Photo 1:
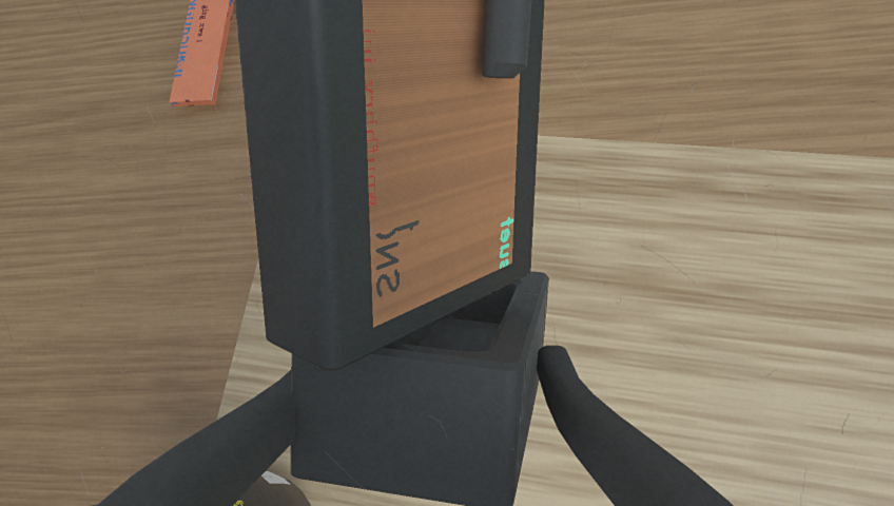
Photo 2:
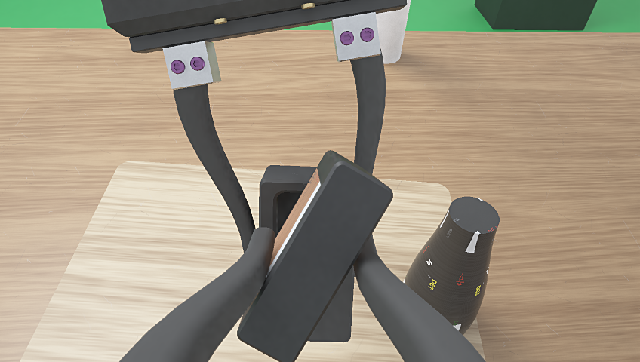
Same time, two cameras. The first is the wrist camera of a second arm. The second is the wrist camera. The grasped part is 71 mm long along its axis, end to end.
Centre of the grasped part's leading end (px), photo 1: [413, 304]
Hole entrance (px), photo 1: [459, 303]
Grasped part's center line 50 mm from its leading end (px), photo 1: [410, 22]
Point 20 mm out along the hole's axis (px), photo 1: [465, 211]
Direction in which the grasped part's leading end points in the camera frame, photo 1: [-0.01, 0.94, 0.34]
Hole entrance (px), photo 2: [298, 258]
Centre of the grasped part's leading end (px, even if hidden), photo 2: [312, 218]
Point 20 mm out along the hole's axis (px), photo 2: [296, 279]
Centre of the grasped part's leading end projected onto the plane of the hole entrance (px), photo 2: [312, 214]
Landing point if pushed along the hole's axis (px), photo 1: [412, 326]
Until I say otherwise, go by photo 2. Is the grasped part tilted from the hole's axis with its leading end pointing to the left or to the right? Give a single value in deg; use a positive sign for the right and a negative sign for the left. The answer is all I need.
-1
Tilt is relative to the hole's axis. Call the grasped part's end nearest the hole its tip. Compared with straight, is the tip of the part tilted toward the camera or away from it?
The tip is tilted 9° away from the camera.
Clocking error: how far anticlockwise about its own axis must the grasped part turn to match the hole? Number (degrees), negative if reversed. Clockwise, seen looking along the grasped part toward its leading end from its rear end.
+28
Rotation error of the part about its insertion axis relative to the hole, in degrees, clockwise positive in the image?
+28
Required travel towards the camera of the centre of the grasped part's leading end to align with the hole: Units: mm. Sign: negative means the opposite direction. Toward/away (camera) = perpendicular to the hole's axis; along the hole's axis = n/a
-20.1
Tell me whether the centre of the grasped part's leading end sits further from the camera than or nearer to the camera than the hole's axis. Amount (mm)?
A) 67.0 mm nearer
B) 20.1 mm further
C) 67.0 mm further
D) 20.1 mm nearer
D
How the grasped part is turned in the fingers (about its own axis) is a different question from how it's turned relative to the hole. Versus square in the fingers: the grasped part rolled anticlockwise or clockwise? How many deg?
Clockwise, 28°
